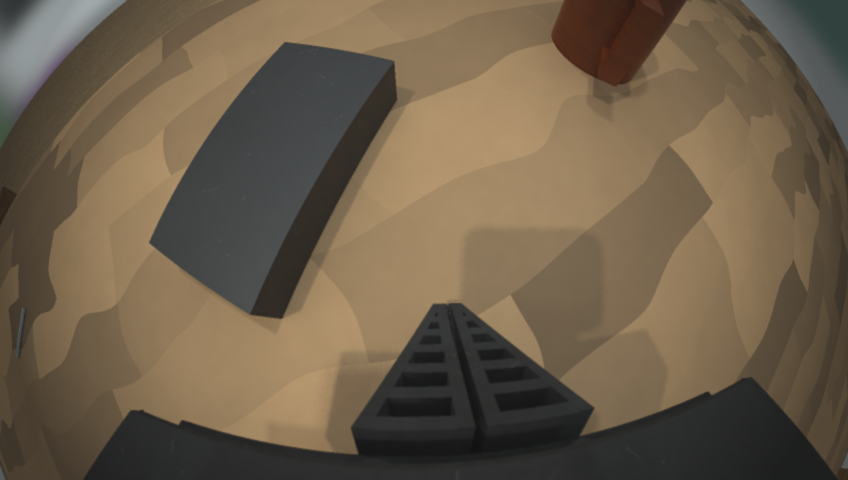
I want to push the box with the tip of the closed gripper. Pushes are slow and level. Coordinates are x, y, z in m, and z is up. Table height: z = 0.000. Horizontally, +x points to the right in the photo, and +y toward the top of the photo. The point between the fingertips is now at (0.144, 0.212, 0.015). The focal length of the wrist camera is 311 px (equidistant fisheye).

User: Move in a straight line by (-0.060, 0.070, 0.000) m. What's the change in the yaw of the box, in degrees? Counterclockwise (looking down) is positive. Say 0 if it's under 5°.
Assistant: 14

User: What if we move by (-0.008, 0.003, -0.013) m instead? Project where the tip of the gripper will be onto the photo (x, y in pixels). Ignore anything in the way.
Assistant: (421, 315)
